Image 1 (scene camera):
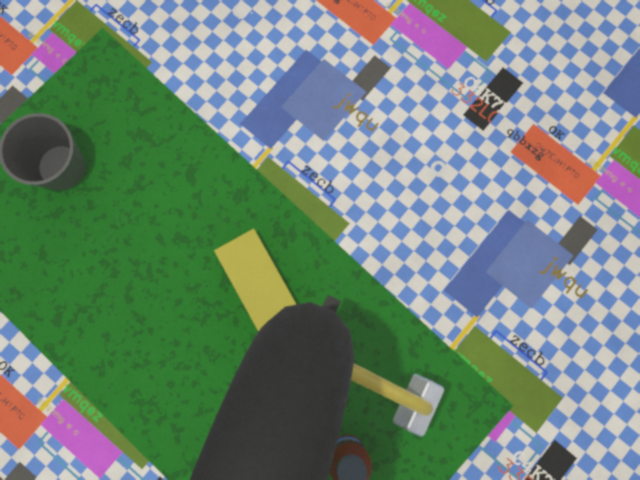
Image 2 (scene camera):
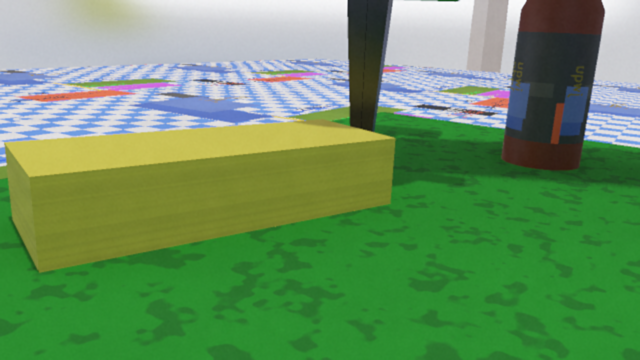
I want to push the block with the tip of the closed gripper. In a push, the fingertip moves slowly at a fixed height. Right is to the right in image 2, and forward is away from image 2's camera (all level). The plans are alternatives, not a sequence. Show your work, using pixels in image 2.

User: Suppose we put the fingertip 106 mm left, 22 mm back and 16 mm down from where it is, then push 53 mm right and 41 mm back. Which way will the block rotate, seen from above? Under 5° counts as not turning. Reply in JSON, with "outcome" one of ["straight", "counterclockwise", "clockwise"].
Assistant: Center of mass: [217, 176]
Path: [129, 168] to [231, 199]
Looking along the push, its line passes 1 mm left of the center of mass.
That leaves almost no lever to turn it.
Answer: {"outcome": "straight"}

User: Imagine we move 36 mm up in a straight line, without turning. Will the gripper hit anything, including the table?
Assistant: Path of the gripper's tip: [361, 134] to [366, 59]
Height above the table: 22 mm to 57 mm
Nothing is in the way.
Answer: No.

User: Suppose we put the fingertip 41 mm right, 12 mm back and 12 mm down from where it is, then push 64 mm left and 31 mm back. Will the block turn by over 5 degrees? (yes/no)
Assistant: Center of mass: [217, 176]
Path: [449, 167] to [312, 178]
The line of the push goes through the center of mass.
That leaves almost no lever to turn it.
Answer: no

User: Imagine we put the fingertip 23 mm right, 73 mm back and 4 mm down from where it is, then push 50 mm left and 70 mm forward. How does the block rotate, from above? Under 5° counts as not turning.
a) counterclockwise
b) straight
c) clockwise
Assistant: Center of mass: [217, 176]
Path: [438, 185] to [306, 141]
Looking along the push, its line passes 59 mm right of the center of mass.
Pushing on the right turns it counterclockwise.
Answer: a
